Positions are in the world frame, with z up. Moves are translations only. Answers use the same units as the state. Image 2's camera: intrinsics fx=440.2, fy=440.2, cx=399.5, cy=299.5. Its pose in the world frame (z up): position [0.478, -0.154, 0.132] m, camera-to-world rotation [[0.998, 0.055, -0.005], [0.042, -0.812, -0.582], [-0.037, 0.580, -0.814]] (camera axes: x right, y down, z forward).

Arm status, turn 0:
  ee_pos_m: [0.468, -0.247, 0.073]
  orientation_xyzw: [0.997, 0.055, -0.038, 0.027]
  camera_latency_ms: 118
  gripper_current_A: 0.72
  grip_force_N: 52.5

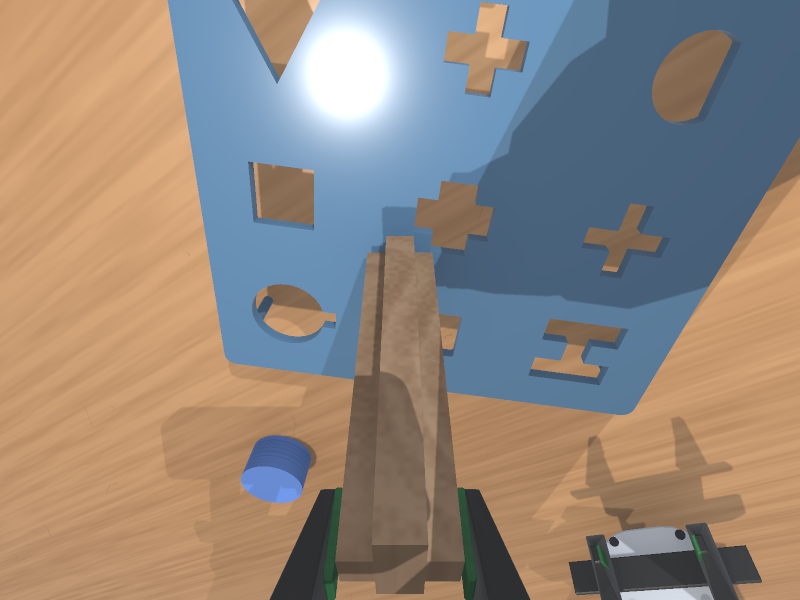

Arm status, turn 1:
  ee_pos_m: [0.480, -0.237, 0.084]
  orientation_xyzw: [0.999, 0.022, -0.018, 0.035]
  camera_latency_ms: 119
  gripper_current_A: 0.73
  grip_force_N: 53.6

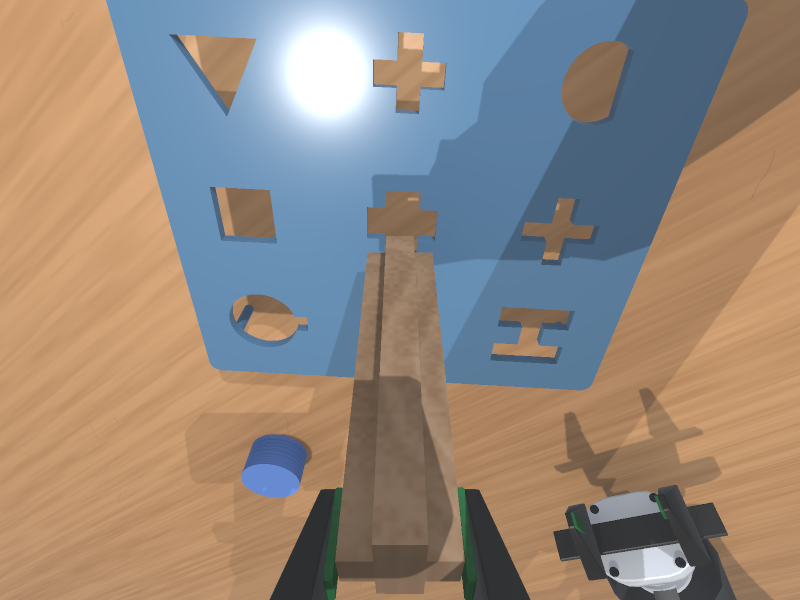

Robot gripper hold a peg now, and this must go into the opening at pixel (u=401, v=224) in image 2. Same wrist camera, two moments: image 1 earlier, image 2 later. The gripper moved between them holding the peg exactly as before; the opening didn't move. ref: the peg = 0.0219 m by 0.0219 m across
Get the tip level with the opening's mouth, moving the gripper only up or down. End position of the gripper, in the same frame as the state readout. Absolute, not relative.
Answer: [0.480, -0.237, 0.071]
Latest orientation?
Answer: [0.999, 0.022, -0.018, 0.035]
